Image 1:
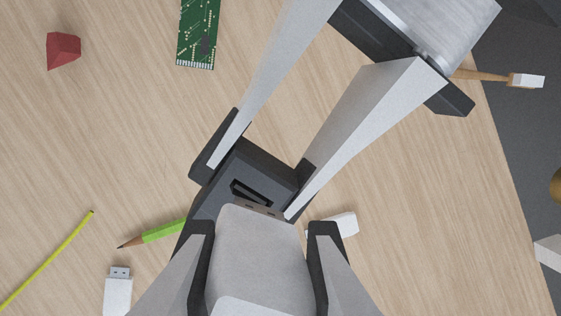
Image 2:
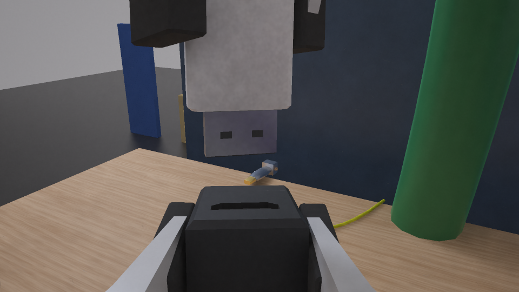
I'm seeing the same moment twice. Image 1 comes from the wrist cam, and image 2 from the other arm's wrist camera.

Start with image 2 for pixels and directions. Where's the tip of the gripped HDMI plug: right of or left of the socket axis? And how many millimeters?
Left, 1.1 mm

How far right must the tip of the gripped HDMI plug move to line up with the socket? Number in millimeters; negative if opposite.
+1.1

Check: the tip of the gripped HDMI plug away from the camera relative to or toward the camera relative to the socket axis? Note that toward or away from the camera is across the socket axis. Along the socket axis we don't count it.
Toward

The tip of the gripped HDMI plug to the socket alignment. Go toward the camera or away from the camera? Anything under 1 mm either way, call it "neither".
Away
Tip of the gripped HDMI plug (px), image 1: x=256, y=211
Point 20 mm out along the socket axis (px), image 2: x=244, y=111
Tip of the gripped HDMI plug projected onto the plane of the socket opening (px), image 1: x=257, y=192
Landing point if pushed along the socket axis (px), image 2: x=239, y=209
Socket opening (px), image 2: x=245, y=205
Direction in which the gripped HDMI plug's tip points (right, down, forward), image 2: [-0.01, 0.97, 0.24]

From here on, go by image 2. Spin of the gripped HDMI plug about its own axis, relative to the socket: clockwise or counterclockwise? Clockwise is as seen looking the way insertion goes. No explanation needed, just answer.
Counterclockwise

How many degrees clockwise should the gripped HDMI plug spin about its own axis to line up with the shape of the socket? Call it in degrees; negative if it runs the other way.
+12.0
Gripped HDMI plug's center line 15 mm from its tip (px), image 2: x=239, y=76
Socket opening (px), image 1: x=250, y=196

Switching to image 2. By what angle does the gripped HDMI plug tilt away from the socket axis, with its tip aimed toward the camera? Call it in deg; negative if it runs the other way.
-6.0
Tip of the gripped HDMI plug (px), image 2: x=239, y=153
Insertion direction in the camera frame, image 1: [-0.02, -0.35, 0.94]
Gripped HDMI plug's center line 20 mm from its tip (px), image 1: x=258, y=247

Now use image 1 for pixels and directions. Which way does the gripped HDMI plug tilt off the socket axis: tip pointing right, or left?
Left

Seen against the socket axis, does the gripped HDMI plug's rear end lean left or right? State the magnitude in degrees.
Right, 3.0 degrees

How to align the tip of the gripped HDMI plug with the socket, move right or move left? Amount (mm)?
Left, 2.2 mm
